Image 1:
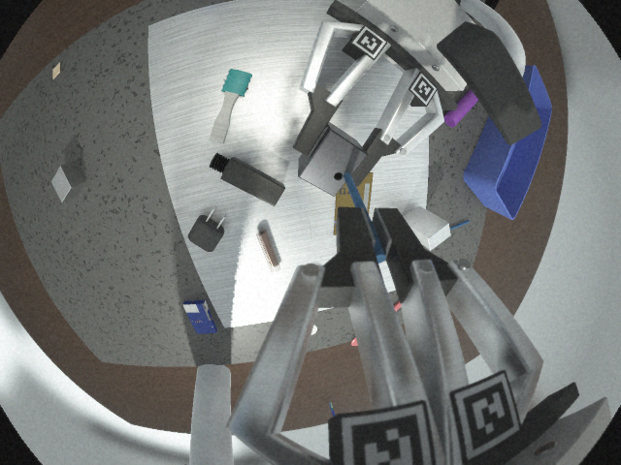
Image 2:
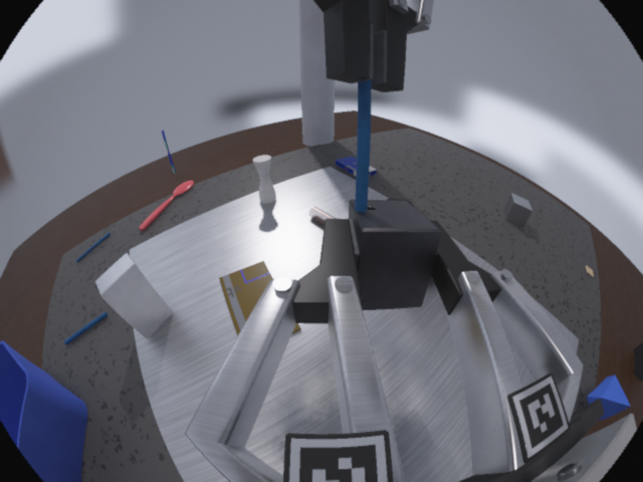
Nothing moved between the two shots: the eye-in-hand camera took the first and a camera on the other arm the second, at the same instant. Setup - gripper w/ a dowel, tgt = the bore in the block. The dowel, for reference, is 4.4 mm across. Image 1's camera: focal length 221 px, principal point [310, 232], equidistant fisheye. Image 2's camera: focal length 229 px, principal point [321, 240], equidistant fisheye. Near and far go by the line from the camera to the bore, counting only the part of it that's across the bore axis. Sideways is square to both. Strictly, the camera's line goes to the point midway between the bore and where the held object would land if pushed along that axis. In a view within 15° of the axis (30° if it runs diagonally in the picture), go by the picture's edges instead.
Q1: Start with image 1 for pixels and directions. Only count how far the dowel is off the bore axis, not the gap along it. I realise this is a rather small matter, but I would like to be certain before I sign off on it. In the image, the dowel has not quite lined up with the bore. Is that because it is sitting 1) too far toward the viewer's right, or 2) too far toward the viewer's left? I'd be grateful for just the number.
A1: 1
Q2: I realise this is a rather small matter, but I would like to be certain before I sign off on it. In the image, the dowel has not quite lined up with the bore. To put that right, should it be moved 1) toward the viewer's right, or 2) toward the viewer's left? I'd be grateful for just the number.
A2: 2
